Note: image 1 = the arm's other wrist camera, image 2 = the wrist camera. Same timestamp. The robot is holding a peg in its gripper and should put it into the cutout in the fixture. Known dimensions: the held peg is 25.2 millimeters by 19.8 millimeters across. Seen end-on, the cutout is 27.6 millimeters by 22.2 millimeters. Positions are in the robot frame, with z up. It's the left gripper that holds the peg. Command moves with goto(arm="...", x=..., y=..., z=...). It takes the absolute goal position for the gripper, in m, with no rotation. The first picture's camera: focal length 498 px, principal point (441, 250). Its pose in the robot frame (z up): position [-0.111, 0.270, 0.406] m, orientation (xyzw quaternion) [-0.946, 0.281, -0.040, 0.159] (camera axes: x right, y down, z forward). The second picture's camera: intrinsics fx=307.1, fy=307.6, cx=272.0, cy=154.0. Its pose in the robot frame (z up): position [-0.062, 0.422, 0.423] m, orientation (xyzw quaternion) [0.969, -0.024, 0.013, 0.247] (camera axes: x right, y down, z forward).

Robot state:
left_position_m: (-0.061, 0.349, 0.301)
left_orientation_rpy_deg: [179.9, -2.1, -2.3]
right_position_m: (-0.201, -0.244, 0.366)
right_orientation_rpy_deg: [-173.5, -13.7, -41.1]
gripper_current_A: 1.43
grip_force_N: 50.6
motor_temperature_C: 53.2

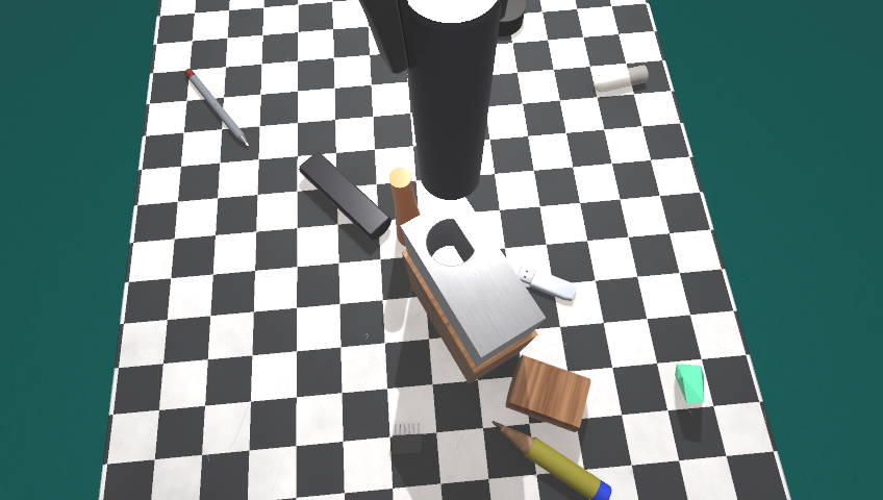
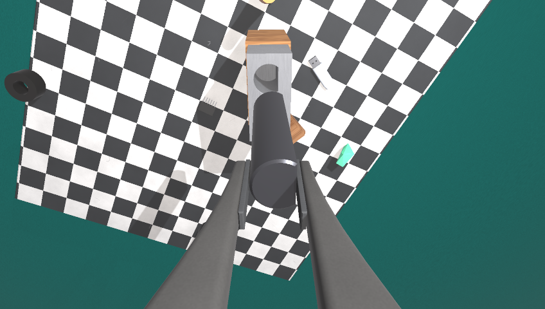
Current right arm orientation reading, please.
[-173.5, -13.7, -41.1]

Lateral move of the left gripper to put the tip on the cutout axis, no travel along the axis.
goto(arm="left", x=-0.061, y=0.348, z=0.301)
